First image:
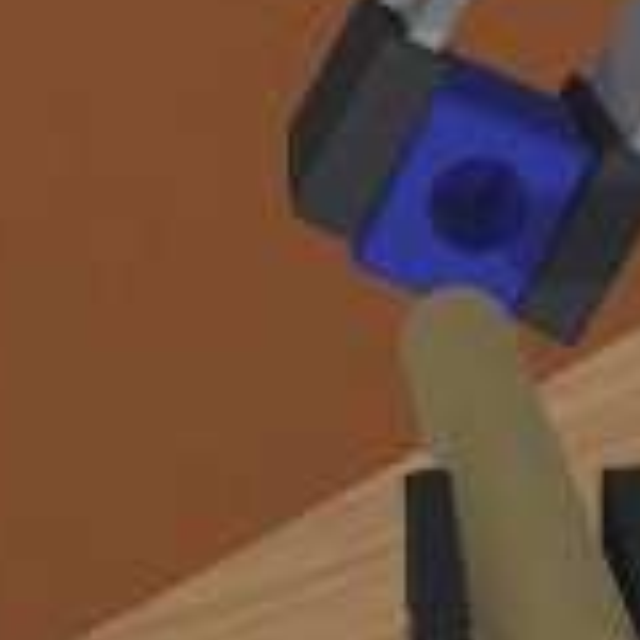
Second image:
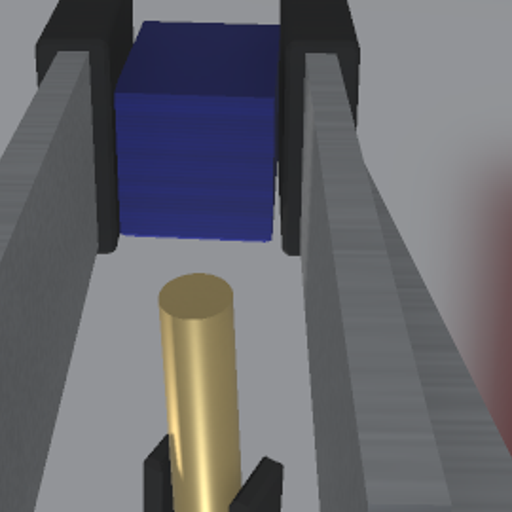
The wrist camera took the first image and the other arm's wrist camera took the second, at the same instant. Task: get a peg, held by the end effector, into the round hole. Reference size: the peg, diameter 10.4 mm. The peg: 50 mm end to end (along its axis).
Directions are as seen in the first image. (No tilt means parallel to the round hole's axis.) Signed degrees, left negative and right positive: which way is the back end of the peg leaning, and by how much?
+2°
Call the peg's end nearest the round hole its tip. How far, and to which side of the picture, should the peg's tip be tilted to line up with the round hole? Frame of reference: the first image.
2° to the right
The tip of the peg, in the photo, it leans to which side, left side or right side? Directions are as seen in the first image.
left
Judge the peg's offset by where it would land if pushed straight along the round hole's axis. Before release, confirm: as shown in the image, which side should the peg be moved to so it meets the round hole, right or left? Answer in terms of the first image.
Right
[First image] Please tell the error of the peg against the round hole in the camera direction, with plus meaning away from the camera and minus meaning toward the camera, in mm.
+3.7 mm
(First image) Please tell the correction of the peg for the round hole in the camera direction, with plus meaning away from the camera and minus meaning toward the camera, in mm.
-3.7 mm
